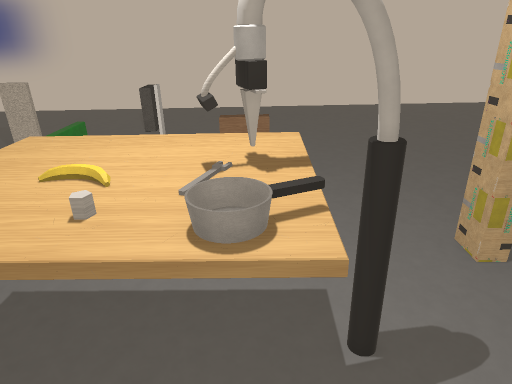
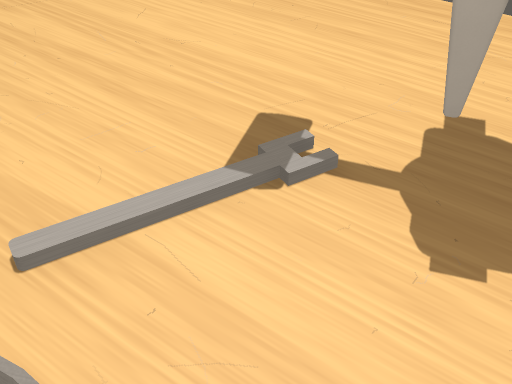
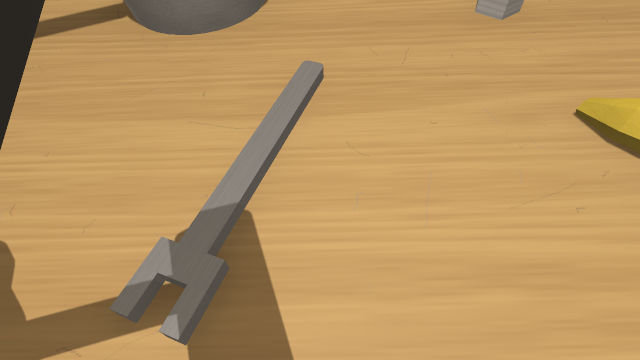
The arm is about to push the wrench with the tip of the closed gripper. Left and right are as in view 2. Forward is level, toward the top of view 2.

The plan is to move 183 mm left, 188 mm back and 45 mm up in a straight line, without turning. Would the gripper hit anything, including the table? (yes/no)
no
